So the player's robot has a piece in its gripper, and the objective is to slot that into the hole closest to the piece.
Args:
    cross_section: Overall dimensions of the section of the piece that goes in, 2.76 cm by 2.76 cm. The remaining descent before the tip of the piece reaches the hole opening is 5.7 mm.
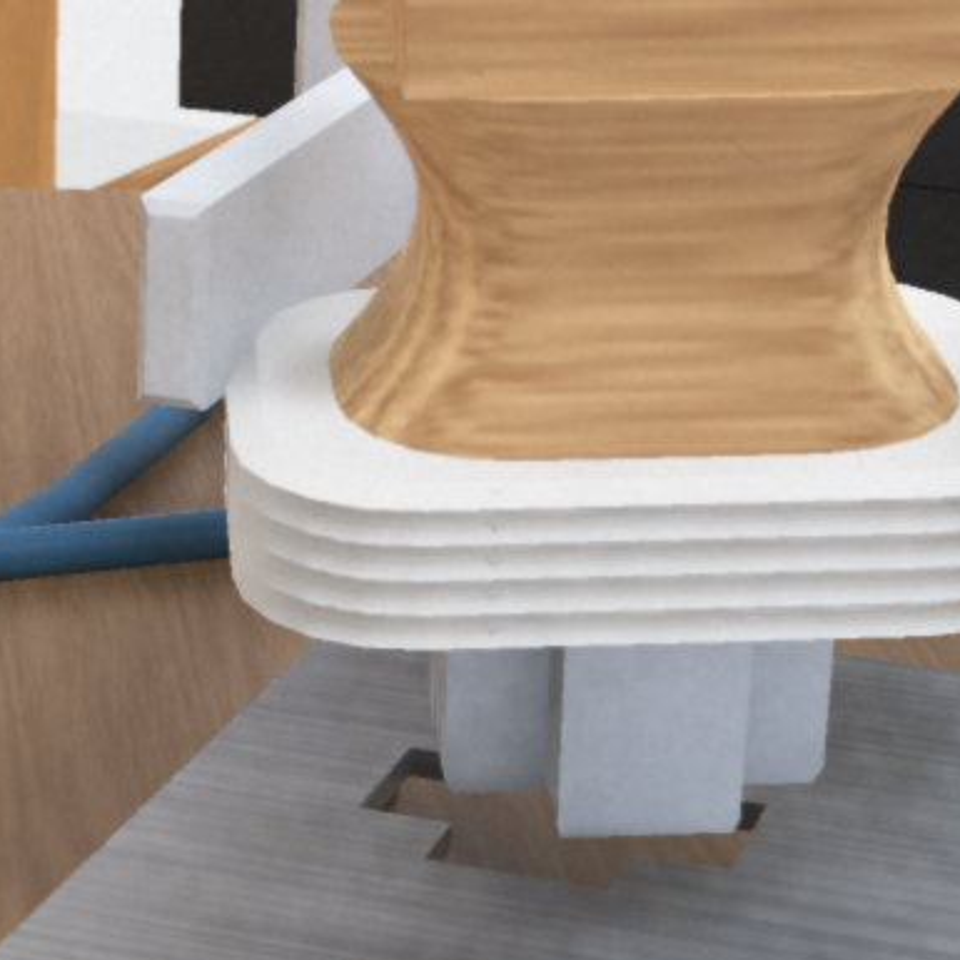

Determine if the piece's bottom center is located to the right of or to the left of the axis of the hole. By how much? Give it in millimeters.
4 mm right
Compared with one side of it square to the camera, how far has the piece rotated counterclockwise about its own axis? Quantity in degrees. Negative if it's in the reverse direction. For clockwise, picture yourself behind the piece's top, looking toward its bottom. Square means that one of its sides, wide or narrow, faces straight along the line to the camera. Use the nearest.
9
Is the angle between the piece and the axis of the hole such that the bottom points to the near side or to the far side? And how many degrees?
7° to the far side
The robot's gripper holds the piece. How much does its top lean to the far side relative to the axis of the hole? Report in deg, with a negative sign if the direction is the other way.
-7
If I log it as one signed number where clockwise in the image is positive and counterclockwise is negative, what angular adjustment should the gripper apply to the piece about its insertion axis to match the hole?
22°
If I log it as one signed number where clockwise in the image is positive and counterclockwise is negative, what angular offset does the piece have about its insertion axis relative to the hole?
-22°
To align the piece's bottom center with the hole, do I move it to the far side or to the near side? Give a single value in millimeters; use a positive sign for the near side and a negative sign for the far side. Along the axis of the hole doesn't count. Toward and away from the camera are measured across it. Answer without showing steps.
-2
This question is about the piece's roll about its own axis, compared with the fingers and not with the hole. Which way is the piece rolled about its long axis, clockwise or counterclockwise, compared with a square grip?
counterclockwise
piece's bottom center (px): [621, 748]
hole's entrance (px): [564, 806]
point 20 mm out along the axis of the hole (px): [584, 553]
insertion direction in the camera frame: [-0.04, 0.91, 0.40]
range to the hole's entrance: 25.8 cm
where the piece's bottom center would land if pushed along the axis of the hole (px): [615, 818]
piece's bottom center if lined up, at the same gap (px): [570, 736]
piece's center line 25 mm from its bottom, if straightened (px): [650, 422]
